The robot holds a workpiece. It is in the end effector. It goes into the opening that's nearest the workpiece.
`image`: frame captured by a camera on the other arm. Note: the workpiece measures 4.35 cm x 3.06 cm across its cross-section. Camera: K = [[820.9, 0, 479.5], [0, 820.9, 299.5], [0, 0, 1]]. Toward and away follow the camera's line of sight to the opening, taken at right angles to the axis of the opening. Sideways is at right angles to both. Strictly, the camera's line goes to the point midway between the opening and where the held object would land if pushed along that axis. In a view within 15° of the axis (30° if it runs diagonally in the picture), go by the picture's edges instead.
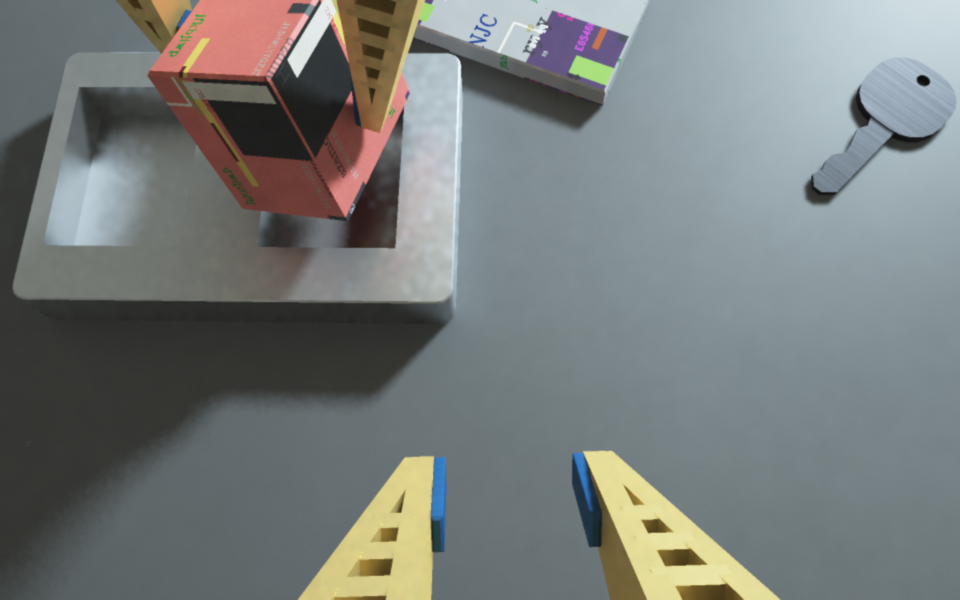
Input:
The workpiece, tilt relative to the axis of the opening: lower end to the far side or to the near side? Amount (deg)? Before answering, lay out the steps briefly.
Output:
Lower end at [329, 151]
30 mm back along its center line: [280, 61]
If it were straight, that would be at [303, 82]
The difference has a component of 30.9 px to the far side
At about 3.62 px/mm, that's 30.9 / 3.62 = 8.5 mm
Its top leans asin(8.5 / 30) = 16° that way, so its lower end points to the near side
=> 16° to the near side

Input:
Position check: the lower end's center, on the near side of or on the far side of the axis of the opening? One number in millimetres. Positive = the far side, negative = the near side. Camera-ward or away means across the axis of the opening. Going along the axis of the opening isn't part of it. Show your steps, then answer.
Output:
Lower end at [329, 151], opening at [333, 164]
Gap along the axis ≈ 7.3 mm
Pushed straight in, it lands at [334, 166]
Its miss has a component of 1.7 px to the near side
Scale that way ≈ 3.23 px/mm
Offset = 1.7 / 3.23 = 0.5 mm
=> -0.5

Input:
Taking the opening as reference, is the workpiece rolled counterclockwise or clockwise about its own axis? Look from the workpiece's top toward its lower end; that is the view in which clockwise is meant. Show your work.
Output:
Across its lower end, its midline runs from [282, 147] to [378, 156]
Matched to the opening, that would run from [277, 158] to [382, 144]
So it's rolled about 15° clockwise
=> clockwise
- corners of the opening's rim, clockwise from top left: [277, 87], [405, 88], [395, 248], [256, 247]
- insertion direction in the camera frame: [0.02, 0.36, 0.93]
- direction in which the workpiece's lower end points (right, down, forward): [0.22, 0.55, 0.81]
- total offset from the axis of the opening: 0.5 mm
